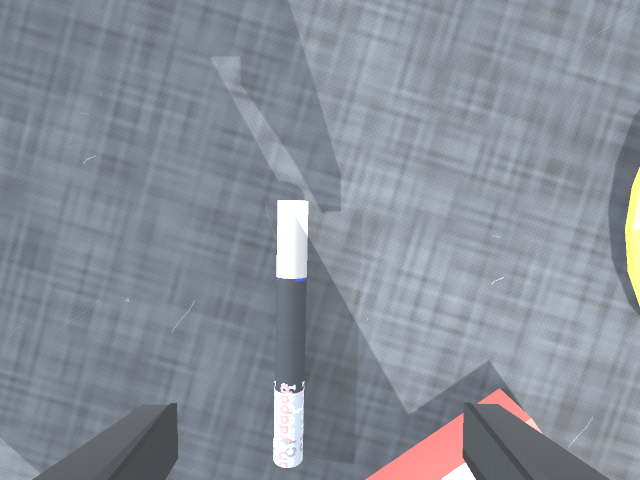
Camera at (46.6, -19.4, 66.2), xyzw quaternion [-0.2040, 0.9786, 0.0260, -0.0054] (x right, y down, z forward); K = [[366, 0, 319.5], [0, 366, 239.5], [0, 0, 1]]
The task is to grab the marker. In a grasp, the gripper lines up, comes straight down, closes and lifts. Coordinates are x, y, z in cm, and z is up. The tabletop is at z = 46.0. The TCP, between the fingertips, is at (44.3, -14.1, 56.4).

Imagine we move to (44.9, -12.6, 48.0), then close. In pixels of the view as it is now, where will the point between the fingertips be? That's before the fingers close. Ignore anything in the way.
(297, 357)

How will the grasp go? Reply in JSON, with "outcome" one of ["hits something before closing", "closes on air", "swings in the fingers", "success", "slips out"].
{"outcome": "closes on air"}

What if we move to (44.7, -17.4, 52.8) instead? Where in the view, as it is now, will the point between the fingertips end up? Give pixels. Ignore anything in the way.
(346, 292)

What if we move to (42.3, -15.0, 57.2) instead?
(408, 447)

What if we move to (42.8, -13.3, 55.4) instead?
(357, 455)

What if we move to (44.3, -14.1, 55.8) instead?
(320, 417)
